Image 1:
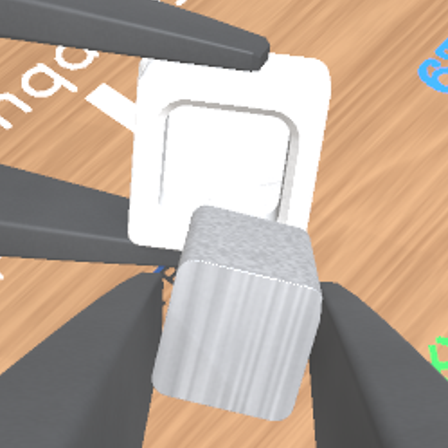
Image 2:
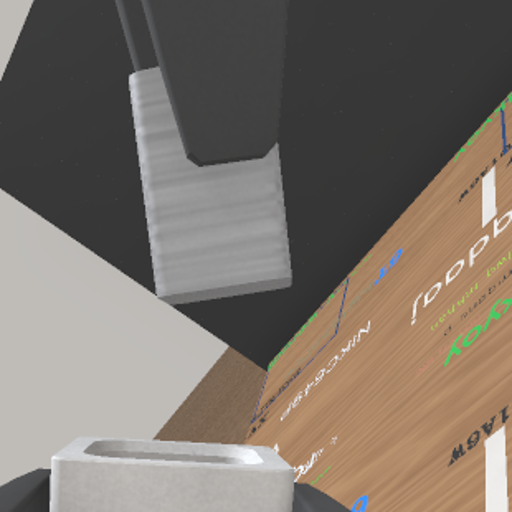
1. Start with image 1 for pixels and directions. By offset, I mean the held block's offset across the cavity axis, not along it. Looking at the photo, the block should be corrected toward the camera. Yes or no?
Yes
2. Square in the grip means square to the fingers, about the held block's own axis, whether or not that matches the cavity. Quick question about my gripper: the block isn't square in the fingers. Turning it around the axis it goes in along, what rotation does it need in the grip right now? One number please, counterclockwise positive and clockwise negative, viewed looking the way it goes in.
11.2°
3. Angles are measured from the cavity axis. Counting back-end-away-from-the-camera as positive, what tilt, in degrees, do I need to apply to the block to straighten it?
10.7 degrees
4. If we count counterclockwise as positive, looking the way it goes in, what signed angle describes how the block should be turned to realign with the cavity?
6.9°
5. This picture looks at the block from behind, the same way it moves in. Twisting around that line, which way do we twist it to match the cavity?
Counterclockwise.
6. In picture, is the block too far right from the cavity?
Yes
